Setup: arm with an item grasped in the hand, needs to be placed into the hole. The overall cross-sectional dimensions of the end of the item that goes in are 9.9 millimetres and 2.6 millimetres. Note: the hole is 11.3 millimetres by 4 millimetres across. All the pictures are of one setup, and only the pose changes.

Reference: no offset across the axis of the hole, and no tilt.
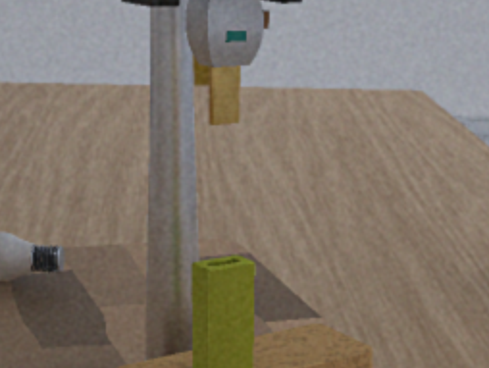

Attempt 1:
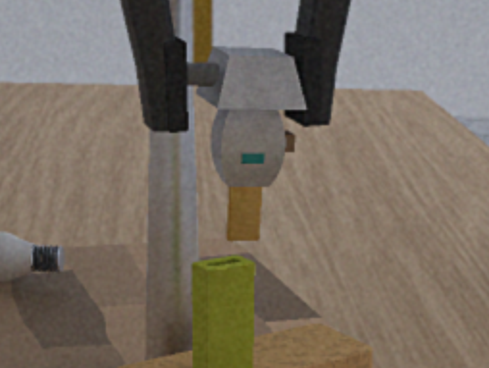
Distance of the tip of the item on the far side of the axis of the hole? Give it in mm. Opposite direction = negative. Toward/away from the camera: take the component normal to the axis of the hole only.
-9.0
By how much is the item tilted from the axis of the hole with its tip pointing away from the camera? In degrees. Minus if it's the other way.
0
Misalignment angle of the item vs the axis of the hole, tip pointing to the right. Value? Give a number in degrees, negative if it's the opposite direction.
-2
